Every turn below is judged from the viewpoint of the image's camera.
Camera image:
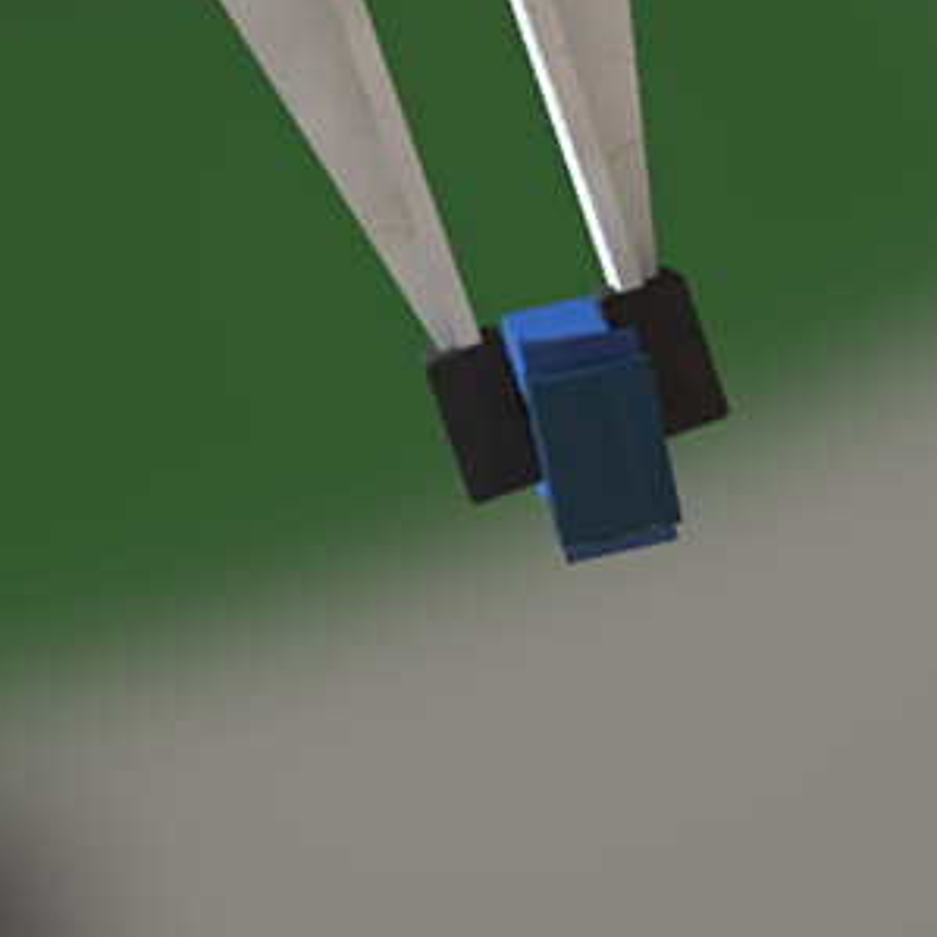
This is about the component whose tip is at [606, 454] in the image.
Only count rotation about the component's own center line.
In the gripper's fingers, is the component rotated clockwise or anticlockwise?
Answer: clockwise
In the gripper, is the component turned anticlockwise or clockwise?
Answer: clockwise
